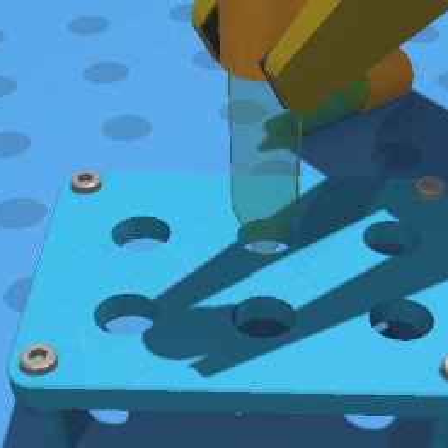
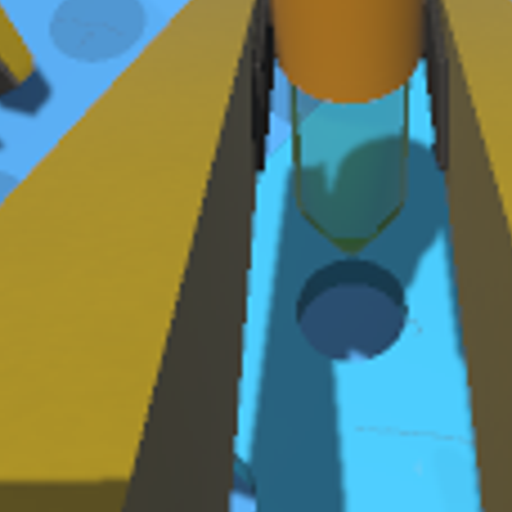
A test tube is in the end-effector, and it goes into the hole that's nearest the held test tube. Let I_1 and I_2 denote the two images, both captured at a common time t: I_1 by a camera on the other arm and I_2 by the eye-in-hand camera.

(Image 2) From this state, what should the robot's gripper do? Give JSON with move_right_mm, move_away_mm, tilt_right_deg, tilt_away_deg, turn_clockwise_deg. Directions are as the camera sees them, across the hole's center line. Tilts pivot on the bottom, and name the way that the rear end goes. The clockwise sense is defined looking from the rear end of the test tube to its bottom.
{"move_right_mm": 0.0, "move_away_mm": 0.1, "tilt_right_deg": 0, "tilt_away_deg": 0, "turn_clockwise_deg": 0}
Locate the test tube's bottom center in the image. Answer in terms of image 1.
(264, 254)
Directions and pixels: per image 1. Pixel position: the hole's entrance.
(263, 316)
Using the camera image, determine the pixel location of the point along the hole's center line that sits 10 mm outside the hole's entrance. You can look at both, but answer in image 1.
(263, 269)
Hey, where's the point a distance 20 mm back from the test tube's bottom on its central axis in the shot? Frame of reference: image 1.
(265, 138)
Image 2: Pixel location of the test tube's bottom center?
(351, 242)
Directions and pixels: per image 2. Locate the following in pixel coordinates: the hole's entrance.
(352, 309)
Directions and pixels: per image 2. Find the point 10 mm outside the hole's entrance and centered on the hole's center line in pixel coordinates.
(351, 257)
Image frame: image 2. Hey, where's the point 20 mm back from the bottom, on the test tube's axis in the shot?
(349, 121)
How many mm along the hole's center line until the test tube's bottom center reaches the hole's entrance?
12.9 mm
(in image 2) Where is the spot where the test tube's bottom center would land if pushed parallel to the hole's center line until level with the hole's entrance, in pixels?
(352, 309)
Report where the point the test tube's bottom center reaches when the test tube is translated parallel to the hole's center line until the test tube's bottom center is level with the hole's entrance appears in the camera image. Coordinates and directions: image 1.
(263, 316)
